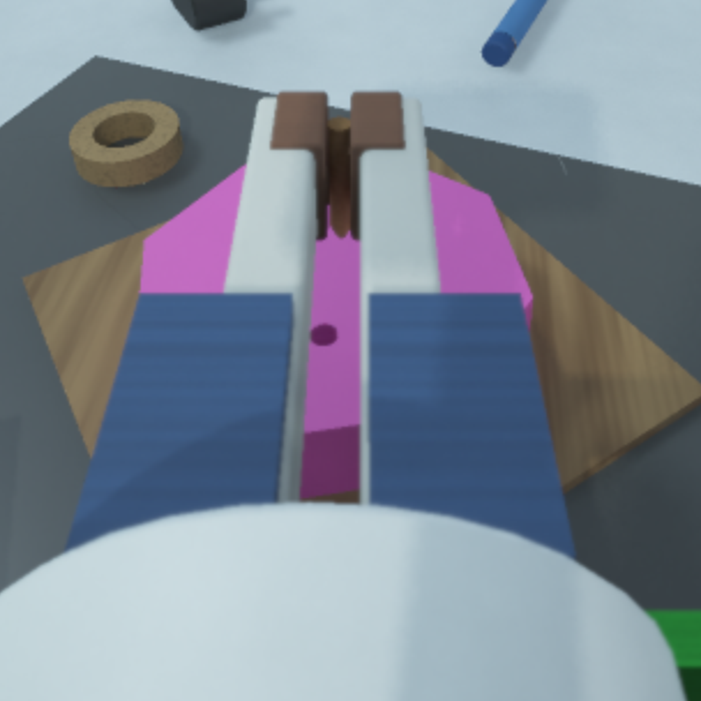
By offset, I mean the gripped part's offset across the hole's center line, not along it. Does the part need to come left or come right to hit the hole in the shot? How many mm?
Left, 6.0 mm

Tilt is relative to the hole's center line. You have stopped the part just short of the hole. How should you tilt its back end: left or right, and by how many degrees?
Left, 2.3°

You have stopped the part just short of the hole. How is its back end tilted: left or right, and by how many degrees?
Right, 2.3°

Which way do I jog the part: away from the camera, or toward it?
toward
